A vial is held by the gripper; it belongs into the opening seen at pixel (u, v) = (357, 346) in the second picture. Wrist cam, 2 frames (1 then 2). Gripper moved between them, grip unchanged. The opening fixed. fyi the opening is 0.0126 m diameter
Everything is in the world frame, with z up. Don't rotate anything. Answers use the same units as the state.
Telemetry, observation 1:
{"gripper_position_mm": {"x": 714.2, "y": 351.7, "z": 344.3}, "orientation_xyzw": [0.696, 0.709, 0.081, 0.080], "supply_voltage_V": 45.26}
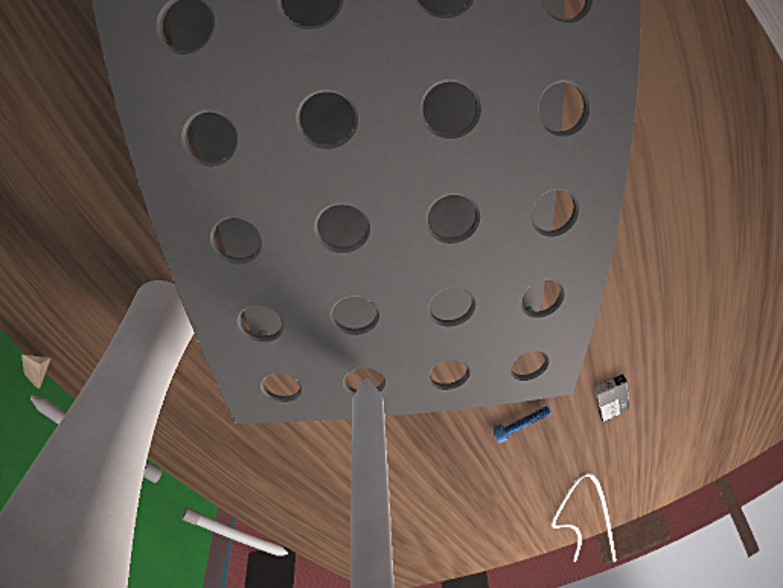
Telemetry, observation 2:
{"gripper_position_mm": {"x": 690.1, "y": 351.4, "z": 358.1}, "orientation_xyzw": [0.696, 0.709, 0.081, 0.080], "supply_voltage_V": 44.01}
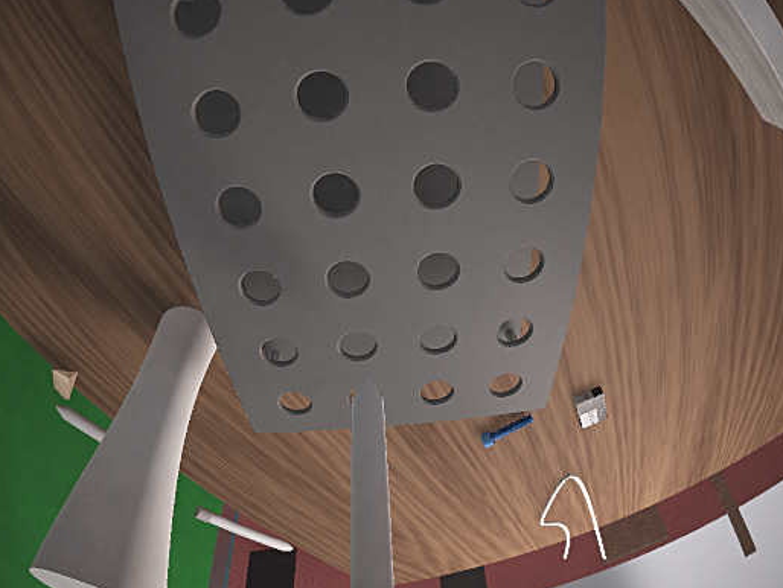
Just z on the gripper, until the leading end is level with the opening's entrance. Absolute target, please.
{"x": 690.1, "y": 351.4, "z": 340.5}
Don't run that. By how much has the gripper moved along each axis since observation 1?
{"x": -24.1, "y": -0.3, "z": 13.8}
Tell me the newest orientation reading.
[0.696, 0.709, 0.081, 0.080]
